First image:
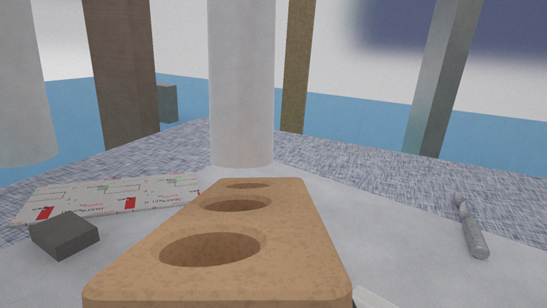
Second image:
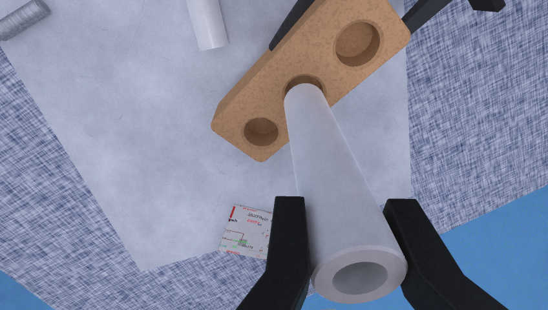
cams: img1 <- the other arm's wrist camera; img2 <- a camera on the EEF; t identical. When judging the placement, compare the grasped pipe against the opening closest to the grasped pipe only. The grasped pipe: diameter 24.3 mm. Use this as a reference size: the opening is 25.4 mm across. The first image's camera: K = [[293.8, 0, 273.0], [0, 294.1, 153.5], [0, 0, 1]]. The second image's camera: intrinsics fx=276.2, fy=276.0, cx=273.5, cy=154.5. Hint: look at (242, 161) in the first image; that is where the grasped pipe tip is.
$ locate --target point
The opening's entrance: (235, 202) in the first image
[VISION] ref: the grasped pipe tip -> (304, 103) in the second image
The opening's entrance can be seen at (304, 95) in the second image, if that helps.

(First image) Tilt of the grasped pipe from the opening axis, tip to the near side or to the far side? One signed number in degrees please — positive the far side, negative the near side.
7
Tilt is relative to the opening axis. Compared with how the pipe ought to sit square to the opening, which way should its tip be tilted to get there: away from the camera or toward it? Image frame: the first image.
Toward it
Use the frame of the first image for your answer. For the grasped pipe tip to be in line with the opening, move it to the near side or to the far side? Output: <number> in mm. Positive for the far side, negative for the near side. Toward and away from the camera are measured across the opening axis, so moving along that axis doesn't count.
2
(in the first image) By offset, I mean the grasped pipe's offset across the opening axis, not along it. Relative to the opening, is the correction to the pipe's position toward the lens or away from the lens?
Away from the lens
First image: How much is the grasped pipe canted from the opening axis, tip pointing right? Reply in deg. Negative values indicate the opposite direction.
-1
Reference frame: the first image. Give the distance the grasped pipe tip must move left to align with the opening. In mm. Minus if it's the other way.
3
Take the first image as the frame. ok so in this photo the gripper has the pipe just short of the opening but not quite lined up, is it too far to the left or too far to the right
too far to the right
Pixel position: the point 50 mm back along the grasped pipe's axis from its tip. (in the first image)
(241, 25)
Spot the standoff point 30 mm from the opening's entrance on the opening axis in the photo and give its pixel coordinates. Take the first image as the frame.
(234, 127)
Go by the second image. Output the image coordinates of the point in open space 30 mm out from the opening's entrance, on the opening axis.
(307, 119)
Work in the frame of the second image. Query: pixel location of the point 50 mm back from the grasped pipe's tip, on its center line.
(318, 146)
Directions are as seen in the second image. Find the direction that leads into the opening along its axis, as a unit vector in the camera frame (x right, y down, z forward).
[0.02, -0.63, 0.77]
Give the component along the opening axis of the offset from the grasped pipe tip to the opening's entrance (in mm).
17 mm
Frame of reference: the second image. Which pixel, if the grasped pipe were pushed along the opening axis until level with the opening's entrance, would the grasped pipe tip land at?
(302, 90)
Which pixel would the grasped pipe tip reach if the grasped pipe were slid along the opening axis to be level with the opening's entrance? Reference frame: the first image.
(243, 203)
